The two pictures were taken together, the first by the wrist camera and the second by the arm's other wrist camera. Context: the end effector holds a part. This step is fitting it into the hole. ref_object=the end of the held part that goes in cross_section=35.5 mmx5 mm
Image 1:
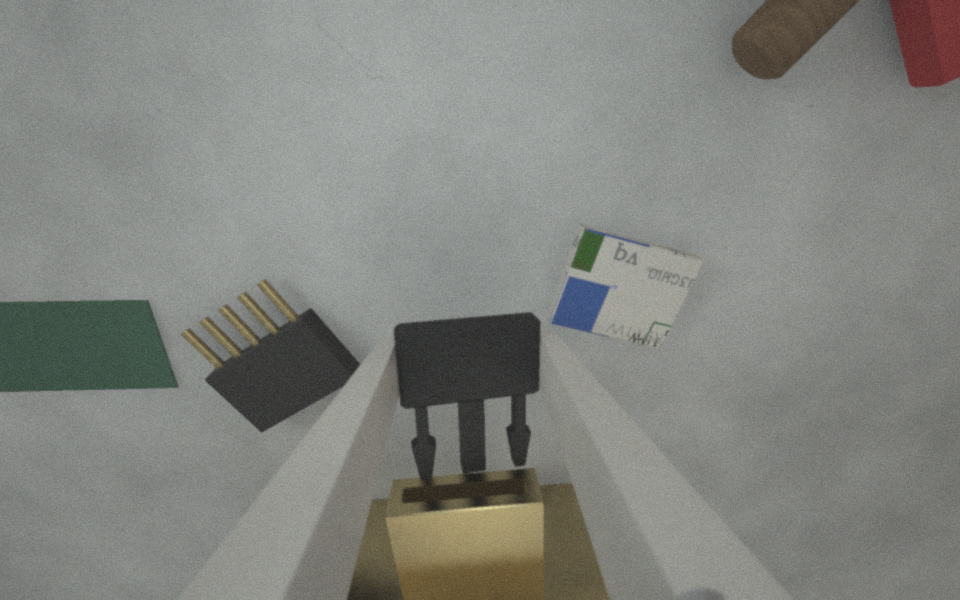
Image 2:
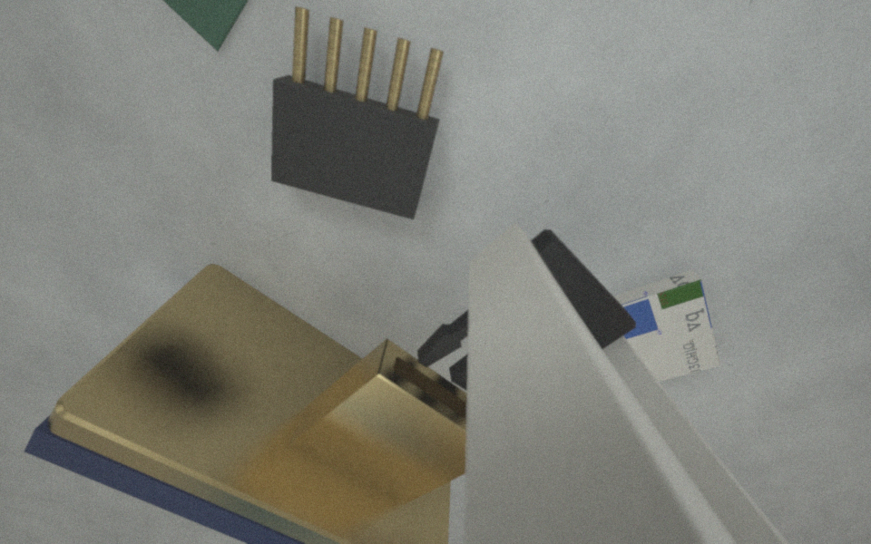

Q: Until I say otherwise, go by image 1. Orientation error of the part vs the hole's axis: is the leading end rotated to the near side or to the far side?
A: Near side
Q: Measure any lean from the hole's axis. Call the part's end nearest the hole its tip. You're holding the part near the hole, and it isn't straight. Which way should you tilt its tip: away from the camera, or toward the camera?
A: away
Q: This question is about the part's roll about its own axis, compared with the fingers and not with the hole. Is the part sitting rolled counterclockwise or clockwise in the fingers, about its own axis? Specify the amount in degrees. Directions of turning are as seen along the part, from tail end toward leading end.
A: Counterclockwise, 8 deg
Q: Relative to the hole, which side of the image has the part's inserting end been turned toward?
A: Left
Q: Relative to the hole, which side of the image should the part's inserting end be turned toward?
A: Right
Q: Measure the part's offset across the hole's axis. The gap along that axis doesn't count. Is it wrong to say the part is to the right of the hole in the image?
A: No
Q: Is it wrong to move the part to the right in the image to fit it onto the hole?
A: Yes
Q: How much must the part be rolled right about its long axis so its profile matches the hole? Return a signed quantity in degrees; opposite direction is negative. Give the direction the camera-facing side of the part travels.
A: -8
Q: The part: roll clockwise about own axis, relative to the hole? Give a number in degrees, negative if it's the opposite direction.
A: -8
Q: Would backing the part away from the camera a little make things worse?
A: Yes
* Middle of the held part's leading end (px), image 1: x=473, y=467
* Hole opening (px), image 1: x=464, y=490
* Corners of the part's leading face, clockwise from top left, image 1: x=419, y=470, x=521, y=455, x=526, y=465, x=420, y=481
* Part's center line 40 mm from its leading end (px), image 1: x=468, y=346
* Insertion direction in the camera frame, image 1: [0.07, 0.91, 0.41]
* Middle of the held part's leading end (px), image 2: x=457, y=380
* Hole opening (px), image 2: x=445, y=397
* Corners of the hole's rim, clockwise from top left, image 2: x=396, y=355, x=490, y=419, x=491, y=436, x=392, y=370
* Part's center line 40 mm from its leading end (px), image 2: x=571, y=297
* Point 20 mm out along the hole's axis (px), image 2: x=499, y=361
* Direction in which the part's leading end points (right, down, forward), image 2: [-0.71, 0.62, 0.33]
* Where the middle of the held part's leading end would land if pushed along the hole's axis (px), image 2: x=454, y=382
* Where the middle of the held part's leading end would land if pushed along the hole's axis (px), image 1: x=473, y=471
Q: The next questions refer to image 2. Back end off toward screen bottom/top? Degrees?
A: Toward screen top, 2°
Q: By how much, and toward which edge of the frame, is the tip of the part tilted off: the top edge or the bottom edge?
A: 2° toward the bottom edge
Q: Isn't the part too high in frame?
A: Yes
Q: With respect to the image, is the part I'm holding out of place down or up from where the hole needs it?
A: up
